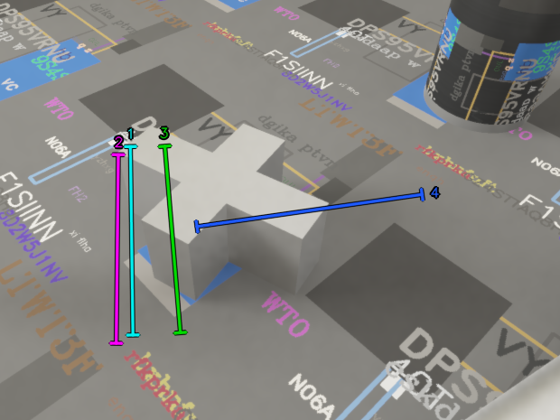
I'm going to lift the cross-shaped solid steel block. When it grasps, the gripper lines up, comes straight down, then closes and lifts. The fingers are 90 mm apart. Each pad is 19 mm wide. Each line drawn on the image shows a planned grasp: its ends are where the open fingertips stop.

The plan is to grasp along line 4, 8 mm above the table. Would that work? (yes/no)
no
